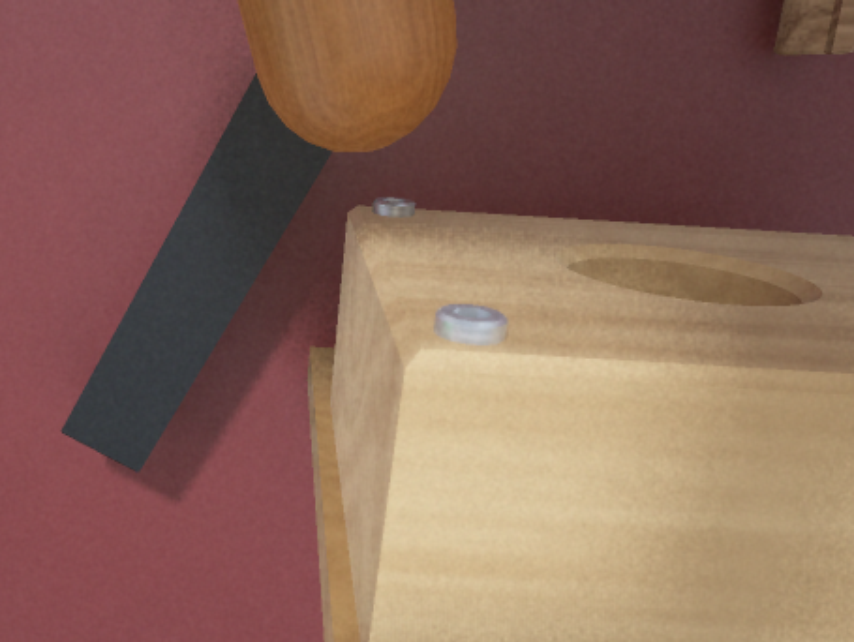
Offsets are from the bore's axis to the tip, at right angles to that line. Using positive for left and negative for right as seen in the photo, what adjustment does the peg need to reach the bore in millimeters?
-35 mm
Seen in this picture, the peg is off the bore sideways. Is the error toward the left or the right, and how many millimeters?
Toward the left, 35 mm
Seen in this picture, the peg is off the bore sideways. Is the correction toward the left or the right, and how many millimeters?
Toward the right, 35 mm
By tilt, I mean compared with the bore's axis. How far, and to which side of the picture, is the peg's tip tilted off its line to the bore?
17° to the right
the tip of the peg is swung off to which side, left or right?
right
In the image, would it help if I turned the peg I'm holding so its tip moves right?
No
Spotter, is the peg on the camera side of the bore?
No
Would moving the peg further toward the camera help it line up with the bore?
Yes
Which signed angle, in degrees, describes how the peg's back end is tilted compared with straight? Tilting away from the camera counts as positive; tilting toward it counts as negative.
-10°
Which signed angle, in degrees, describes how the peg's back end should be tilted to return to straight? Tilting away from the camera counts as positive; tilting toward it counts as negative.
+10°
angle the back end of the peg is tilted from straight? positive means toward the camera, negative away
+10°
